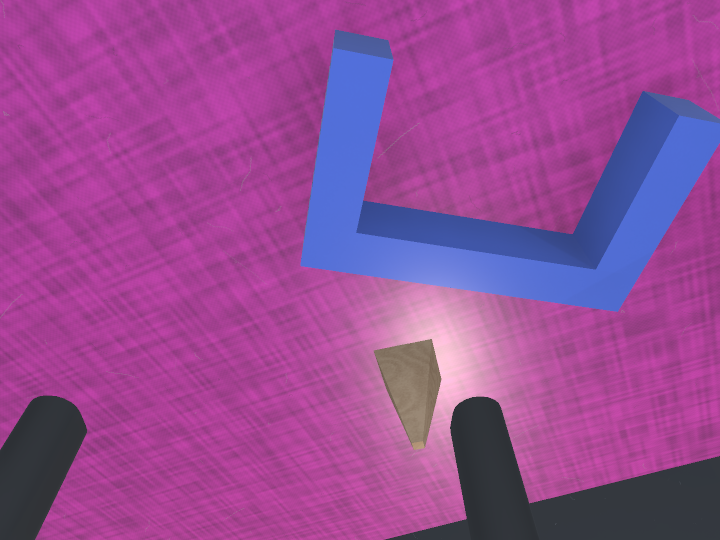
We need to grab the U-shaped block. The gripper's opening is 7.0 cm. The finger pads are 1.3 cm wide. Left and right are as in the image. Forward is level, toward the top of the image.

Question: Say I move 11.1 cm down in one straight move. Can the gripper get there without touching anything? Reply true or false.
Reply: true

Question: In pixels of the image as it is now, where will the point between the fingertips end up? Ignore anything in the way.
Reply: [306, 171]

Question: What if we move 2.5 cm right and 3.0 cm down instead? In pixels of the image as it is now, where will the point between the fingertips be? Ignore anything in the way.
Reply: [389, 315]

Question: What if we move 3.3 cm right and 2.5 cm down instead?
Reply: [425, 331]

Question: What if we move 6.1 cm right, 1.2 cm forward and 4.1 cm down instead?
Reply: [538, 246]

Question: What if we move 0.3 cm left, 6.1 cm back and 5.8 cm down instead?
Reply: [299, 400]

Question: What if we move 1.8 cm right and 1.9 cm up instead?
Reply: [364, 510]

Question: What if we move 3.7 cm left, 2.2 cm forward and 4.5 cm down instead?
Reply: [123, 205]

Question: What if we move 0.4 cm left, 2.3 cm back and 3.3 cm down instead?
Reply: [277, 377]

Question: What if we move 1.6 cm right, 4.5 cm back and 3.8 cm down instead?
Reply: [353, 414]
